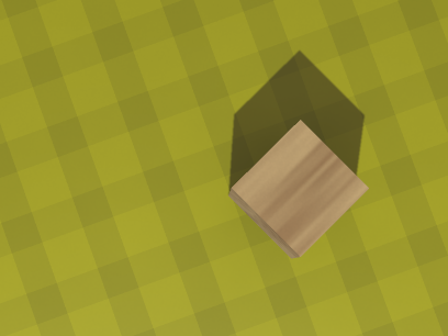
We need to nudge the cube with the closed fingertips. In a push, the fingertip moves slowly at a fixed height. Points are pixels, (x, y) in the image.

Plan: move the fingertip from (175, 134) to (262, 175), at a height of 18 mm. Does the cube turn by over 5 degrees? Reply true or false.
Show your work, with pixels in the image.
In the image, it goes mostly right.
The center of mass is at (295, 192).
The push's line passes through the center of mass.
Pushing right, through the center of mass, slides it with almost no turn.
Answer: false
